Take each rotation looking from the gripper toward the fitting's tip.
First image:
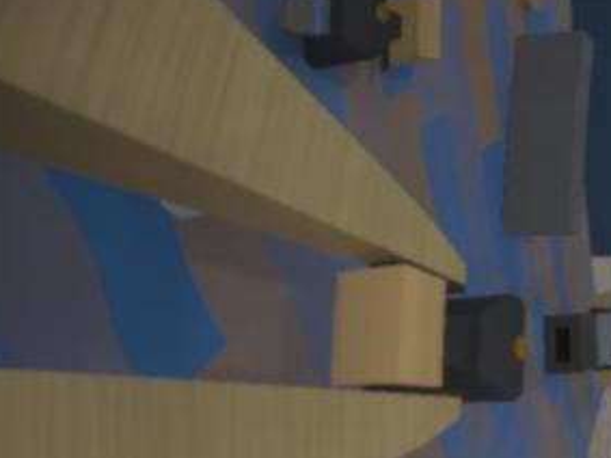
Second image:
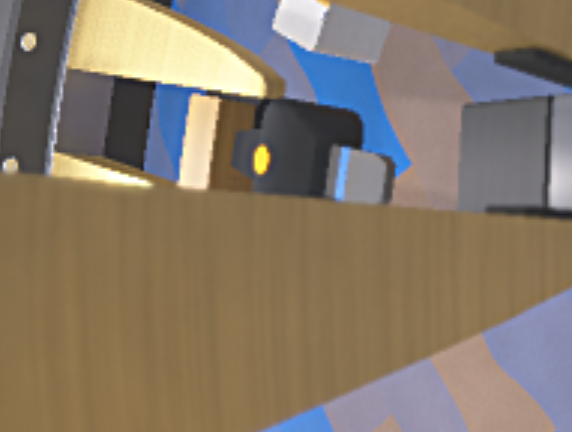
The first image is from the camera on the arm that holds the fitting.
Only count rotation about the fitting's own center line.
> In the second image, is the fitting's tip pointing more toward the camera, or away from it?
toward
